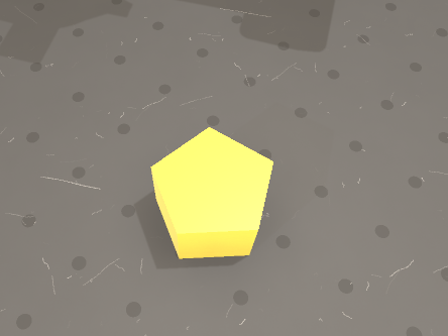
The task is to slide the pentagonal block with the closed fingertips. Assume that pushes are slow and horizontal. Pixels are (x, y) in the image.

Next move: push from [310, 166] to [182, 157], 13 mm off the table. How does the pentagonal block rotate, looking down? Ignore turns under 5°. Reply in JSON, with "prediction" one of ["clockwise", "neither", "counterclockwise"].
{"prediction": "counterclockwise"}
